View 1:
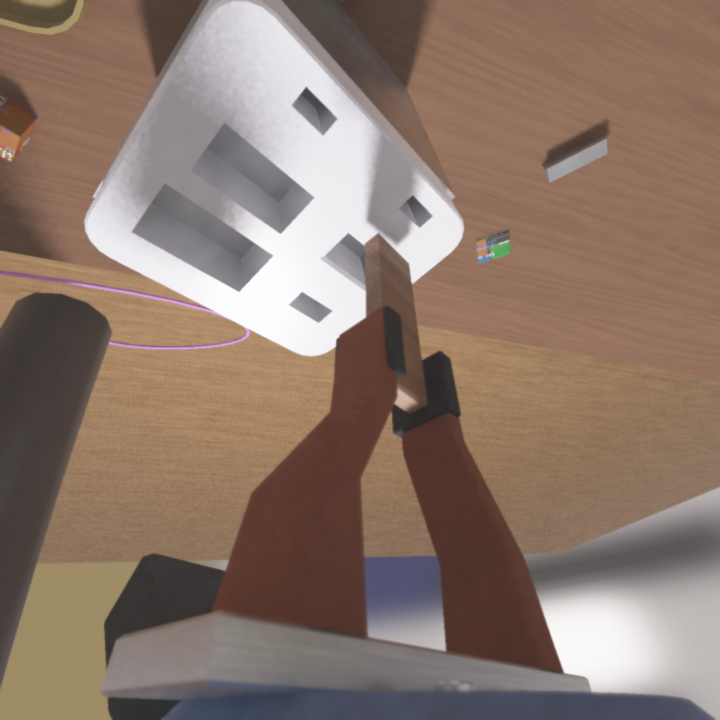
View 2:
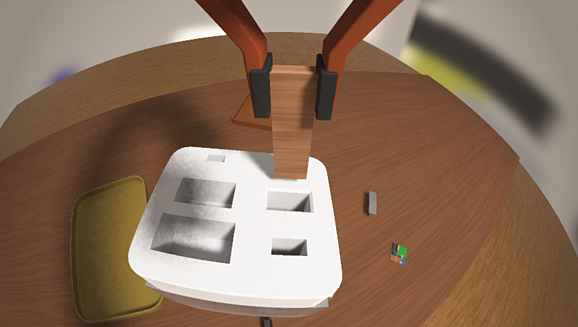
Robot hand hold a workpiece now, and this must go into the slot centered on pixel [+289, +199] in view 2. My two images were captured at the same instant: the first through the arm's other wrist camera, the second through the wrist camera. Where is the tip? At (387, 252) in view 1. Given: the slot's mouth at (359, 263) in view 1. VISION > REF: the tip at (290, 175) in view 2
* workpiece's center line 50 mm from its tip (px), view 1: (395, 354)
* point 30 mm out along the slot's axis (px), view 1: (372, 316)
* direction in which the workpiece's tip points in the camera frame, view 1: [0.00, -0.75, 0.67]
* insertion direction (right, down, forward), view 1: [-0.15, -0.74, 0.66]
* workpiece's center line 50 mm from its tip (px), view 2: (293, 101)
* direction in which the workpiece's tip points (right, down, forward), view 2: [-0.01, 0.65, 0.76]
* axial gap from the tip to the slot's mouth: 0.0064 m
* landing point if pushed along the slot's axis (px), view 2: (289, 182)
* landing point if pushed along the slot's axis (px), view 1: (383, 242)
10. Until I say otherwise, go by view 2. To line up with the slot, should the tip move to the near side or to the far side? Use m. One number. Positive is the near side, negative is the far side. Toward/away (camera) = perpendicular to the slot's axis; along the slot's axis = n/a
0.0127
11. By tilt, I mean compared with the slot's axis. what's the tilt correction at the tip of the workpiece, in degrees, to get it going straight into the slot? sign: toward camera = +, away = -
+7°
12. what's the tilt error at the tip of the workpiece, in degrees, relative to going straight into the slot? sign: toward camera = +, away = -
-7°
